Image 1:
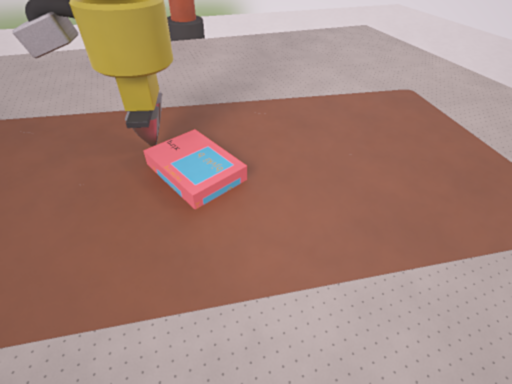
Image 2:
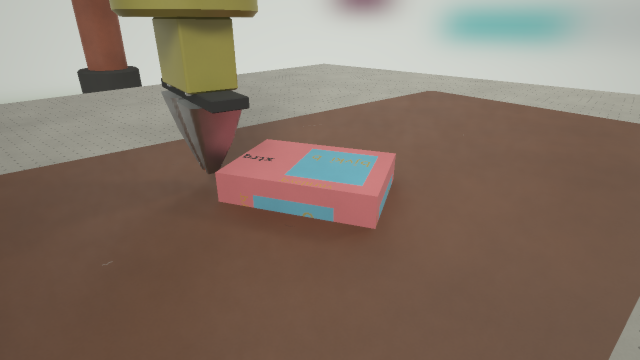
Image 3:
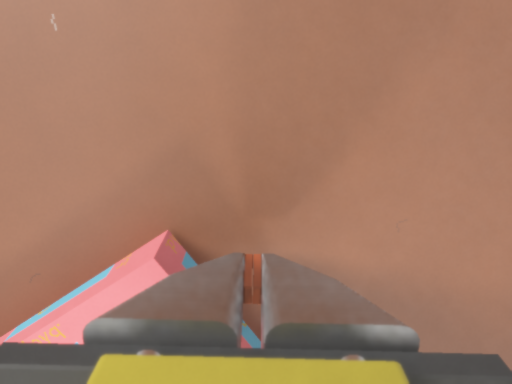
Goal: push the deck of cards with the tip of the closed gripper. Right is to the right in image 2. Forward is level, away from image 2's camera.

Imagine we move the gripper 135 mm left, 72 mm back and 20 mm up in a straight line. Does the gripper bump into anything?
No
